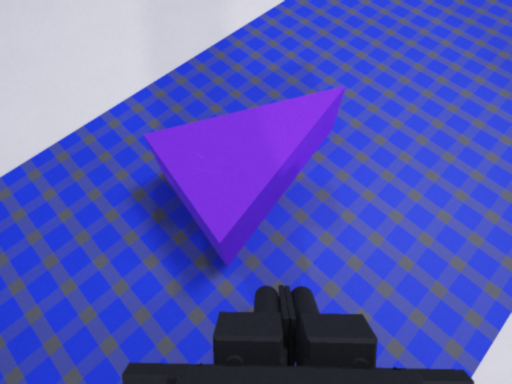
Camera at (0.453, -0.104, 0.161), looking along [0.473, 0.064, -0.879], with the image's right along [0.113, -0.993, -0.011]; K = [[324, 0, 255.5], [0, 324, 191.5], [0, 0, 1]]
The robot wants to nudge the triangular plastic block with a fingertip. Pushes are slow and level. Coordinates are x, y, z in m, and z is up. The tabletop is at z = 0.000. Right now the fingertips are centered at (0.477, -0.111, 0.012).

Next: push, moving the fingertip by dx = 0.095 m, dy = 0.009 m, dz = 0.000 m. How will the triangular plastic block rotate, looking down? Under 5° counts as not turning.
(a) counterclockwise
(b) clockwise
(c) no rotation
a

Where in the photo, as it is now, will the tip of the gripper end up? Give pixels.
(280, 134)

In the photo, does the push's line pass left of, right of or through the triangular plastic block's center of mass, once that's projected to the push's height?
Right of it
